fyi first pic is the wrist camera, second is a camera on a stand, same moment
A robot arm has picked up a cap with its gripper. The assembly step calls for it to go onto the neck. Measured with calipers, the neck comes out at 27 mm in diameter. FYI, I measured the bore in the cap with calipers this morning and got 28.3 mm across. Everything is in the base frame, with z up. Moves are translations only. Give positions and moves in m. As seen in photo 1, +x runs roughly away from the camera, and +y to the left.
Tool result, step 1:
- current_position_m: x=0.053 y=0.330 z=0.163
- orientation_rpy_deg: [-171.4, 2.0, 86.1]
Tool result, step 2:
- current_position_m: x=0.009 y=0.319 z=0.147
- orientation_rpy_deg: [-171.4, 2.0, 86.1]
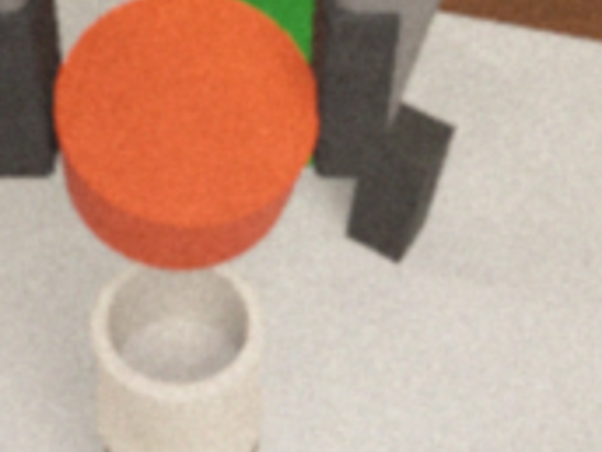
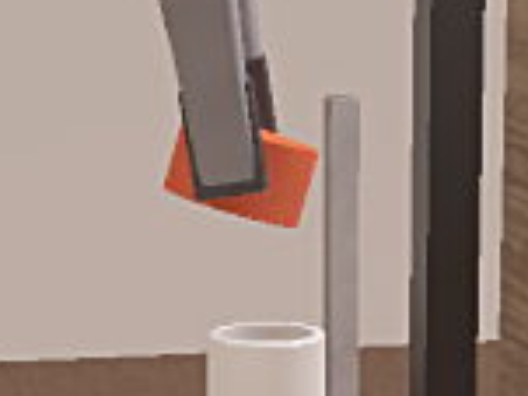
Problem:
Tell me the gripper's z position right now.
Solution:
0.147
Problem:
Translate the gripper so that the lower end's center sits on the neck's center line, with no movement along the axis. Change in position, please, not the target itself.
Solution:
x=-0.008 y=0.001 z=0.000
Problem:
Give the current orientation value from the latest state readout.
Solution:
[-171.4, 2.0, 86.1]
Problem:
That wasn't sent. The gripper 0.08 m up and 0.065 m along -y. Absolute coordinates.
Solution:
x=0.009 y=0.254 z=0.227
